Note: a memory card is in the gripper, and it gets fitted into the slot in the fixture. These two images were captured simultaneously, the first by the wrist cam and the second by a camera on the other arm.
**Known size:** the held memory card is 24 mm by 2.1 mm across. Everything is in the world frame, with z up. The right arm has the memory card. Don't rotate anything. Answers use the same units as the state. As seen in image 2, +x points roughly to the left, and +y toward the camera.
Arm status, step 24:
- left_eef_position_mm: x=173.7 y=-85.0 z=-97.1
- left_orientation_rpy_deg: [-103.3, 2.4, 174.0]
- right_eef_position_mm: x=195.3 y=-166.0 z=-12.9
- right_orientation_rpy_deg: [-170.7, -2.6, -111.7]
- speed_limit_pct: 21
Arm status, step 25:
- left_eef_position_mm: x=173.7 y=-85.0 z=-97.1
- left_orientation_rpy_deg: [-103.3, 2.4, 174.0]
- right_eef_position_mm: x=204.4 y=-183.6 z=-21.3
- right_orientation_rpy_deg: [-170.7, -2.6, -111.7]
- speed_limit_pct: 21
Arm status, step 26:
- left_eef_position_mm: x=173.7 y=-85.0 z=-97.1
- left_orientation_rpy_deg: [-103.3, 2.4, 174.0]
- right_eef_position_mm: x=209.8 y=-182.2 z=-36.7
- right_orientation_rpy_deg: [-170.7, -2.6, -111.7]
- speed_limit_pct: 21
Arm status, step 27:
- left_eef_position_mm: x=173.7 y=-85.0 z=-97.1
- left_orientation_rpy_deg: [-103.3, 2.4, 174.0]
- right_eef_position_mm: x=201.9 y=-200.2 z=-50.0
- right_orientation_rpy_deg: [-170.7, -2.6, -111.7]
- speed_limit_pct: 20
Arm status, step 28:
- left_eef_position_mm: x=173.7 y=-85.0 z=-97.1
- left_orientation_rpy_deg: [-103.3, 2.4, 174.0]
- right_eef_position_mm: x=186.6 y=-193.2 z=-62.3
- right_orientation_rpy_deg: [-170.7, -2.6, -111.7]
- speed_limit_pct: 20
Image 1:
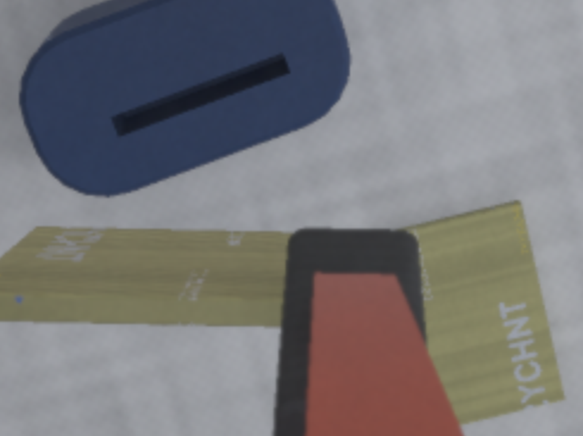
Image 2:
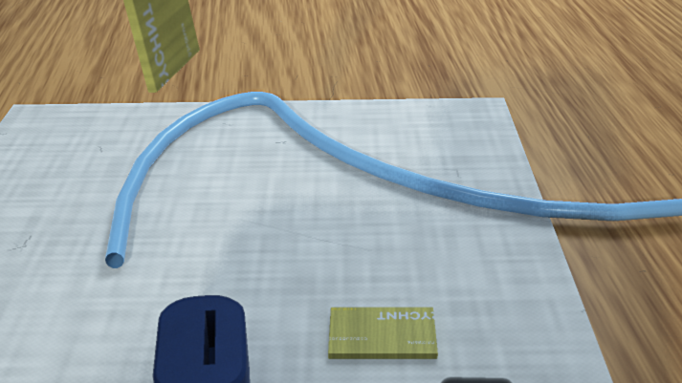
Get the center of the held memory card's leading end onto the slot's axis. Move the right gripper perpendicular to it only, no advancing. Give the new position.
x=185.4 y=-193.2 z=-62.3
